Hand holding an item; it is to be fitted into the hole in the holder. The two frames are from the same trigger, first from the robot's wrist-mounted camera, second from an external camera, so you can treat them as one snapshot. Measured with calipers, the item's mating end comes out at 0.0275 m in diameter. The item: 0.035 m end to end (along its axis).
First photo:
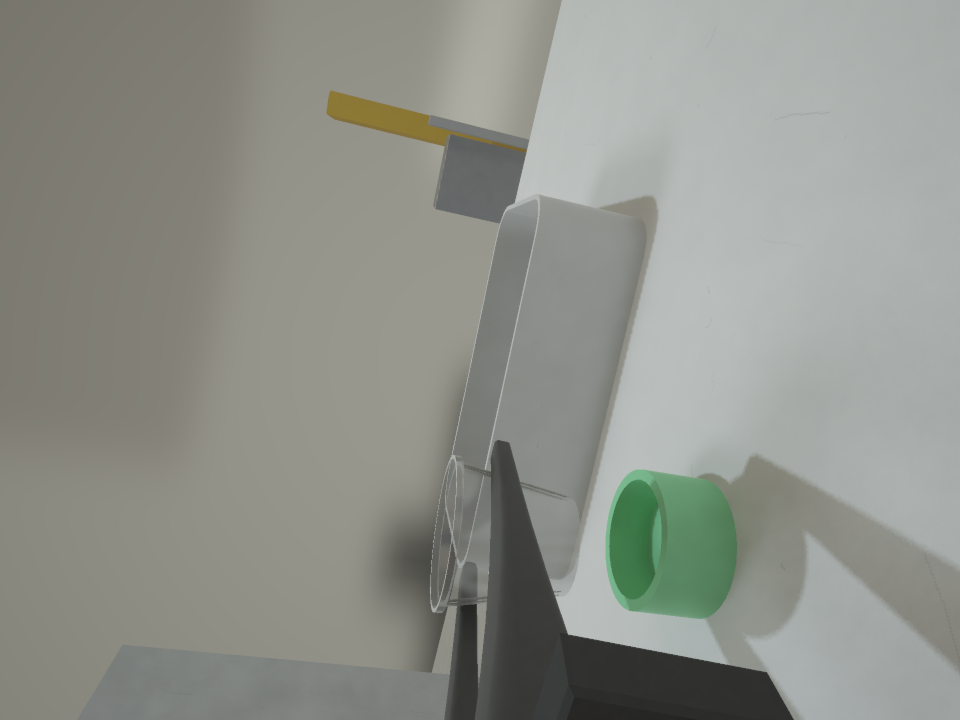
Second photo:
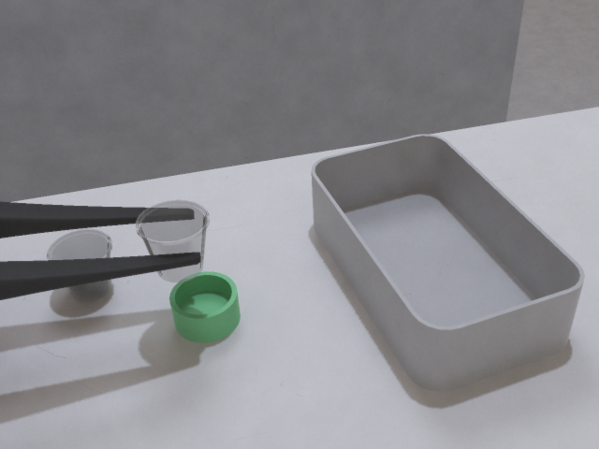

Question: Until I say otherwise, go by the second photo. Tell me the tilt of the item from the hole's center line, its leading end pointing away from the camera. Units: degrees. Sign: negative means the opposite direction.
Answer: -1.7

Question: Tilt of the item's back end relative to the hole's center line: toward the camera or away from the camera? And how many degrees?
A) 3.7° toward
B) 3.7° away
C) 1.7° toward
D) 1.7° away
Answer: D

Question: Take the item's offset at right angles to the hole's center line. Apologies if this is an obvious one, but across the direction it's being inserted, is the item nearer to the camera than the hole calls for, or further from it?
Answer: nearer

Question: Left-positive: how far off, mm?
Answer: 11 mm
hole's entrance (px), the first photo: (633, 537)
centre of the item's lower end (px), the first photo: (564, 545)
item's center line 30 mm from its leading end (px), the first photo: (461, 533)
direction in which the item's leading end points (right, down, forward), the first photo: [0.98, 0.16, 0.14]
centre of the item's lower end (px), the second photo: (180, 267)
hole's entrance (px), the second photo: (203, 294)
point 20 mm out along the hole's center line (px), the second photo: (199, 270)
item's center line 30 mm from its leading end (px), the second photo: (173, 227)
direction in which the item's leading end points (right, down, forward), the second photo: [0.03, 0.81, 0.59]
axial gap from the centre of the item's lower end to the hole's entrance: 0.025 m
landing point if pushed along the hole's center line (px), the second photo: (186, 298)
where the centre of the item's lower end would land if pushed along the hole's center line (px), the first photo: (646, 556)
